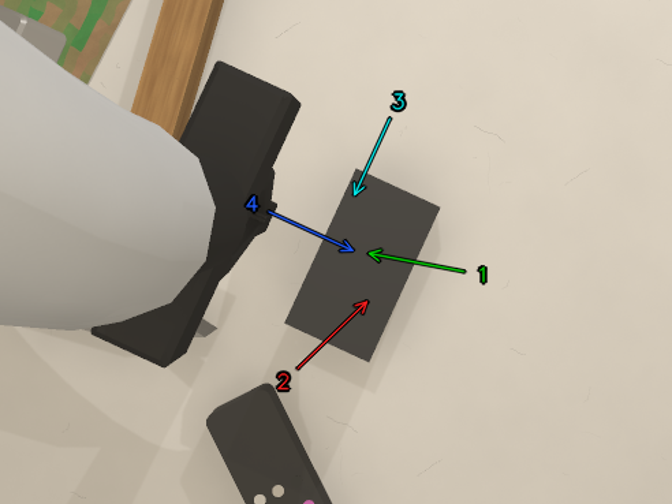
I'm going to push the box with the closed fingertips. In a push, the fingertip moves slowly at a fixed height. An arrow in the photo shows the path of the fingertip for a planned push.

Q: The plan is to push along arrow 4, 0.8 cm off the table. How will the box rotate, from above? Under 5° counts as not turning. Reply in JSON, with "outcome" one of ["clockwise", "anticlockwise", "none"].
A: {"outcome": "none"}
